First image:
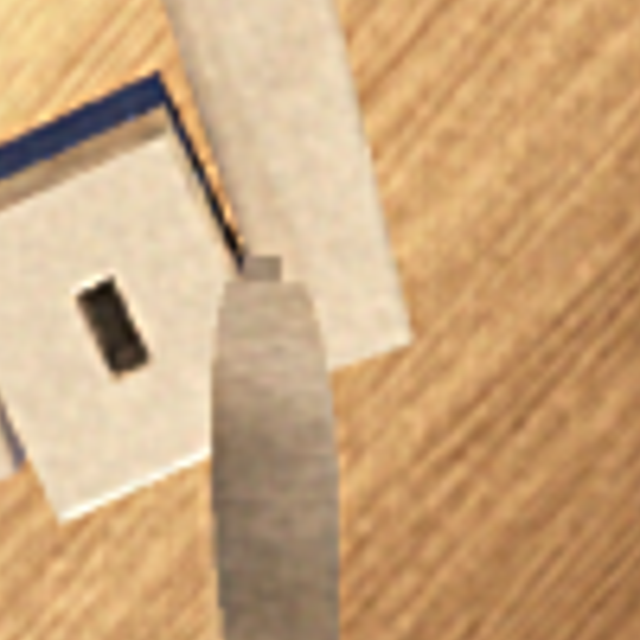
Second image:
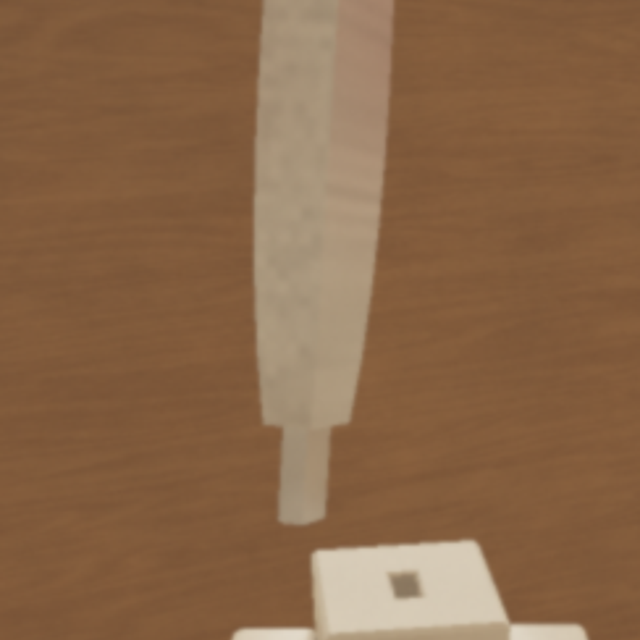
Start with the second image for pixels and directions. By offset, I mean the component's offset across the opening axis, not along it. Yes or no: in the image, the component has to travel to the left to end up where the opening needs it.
No
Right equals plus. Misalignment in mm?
-7.1 mm
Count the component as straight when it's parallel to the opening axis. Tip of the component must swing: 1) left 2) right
2
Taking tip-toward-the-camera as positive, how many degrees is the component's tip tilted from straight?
12 degrees
